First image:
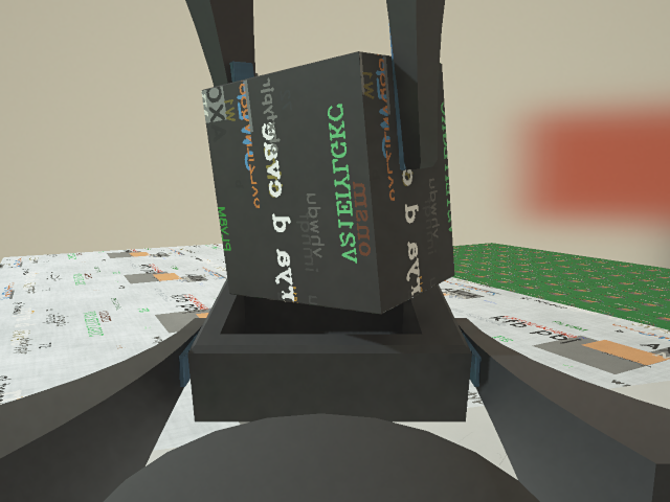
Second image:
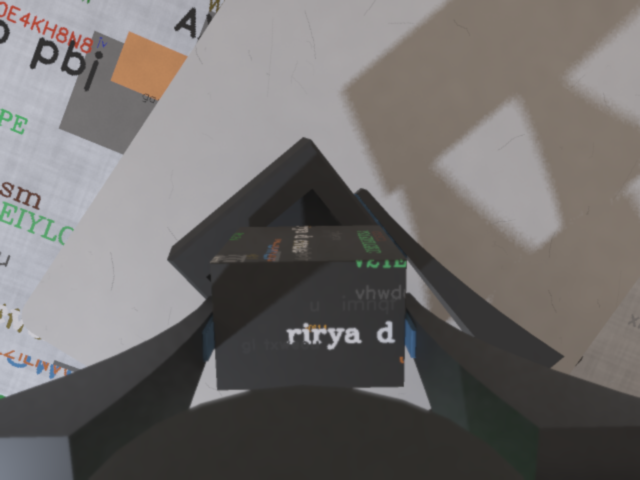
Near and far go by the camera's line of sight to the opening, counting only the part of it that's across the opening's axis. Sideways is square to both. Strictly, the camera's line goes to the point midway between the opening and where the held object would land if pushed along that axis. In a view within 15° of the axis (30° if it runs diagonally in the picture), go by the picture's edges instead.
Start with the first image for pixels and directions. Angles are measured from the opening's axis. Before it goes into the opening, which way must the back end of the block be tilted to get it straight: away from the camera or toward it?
The back end must be tilted 8° toward the camera.
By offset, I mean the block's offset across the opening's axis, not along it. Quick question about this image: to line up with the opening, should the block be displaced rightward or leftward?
It should be displaced leftward.
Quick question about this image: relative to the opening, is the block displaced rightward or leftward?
It's displaced rightward.
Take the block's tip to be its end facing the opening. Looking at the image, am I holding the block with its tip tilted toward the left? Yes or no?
No
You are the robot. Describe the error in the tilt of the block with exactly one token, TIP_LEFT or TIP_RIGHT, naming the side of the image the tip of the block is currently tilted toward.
TIP_RIGHT
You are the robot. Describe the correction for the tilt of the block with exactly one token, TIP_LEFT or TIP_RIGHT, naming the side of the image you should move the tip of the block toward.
TIP_LEFT
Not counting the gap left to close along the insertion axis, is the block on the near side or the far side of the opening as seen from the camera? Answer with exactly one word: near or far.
near
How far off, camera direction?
5 mm too close to the camera.
